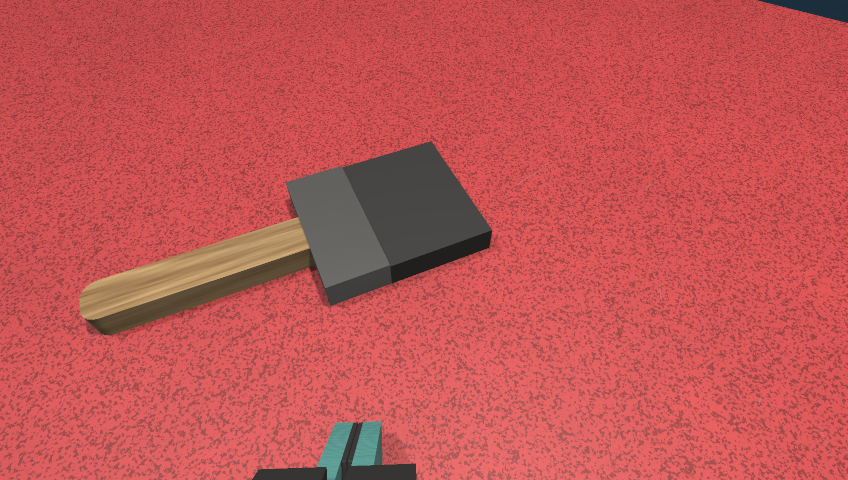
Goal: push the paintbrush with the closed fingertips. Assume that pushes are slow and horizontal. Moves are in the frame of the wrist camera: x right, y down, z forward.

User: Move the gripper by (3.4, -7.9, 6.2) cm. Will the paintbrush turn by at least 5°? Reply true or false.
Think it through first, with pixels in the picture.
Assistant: The push goes from (358, 443) to (453, 207).
In the picture, it goes mostly up.
The center of mass is at (330, 233).
The push's line passes right of the center of mass.
Pushing up, right of the center of mass, turns it counterclockwise.
Answer: true
